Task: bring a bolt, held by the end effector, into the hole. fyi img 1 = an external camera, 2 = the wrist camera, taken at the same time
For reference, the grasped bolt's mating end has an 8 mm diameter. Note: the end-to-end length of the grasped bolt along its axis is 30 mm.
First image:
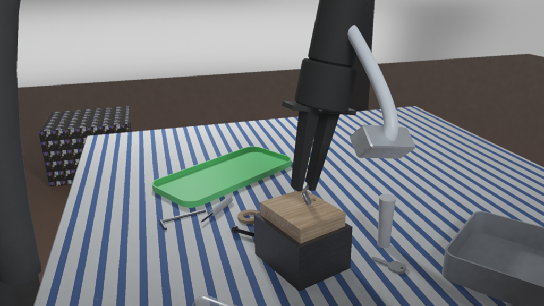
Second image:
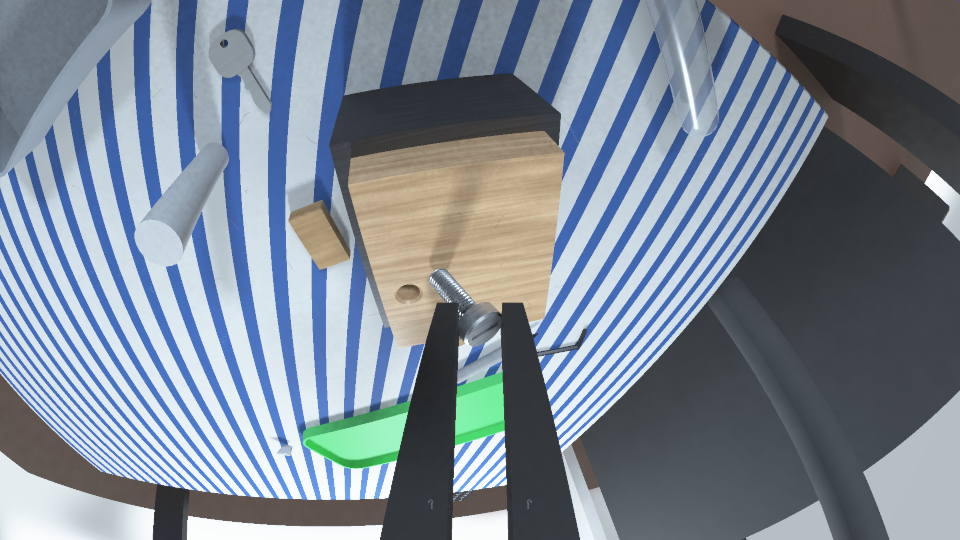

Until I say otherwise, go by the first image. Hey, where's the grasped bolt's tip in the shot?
[308, 203]
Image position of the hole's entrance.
[312, 199]
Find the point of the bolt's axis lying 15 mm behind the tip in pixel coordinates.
[305, 194]
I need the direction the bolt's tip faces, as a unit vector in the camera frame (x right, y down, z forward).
[0.34, 0.80, 0.49]
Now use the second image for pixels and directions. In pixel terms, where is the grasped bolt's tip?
[437, 276]
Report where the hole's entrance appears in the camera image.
[408, 294]
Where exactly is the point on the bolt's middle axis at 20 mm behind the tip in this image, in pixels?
[467, 311]
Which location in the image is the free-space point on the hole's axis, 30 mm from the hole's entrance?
[418, 358]
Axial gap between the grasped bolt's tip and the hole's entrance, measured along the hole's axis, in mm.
1.5 mm
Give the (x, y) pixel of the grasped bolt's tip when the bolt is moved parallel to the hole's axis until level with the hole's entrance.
[437, 273]
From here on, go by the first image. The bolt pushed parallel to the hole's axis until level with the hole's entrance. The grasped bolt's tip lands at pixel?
[308, 204]
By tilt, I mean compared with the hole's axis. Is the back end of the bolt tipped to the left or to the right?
left
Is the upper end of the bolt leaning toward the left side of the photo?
Yes
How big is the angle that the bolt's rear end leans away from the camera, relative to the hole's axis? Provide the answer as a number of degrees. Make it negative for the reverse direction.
-12
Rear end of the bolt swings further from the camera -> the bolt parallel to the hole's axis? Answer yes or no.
yes
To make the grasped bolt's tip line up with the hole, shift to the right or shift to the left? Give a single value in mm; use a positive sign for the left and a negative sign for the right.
-4.1
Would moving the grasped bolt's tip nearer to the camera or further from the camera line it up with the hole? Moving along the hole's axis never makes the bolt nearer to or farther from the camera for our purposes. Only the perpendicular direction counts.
further
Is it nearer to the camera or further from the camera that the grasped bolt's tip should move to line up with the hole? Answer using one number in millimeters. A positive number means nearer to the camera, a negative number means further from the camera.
-14.0
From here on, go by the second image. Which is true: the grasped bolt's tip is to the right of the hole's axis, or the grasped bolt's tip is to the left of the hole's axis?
right
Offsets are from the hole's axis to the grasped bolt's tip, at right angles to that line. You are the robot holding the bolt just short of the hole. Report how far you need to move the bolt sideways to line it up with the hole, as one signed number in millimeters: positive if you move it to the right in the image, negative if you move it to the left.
-11.8 mm
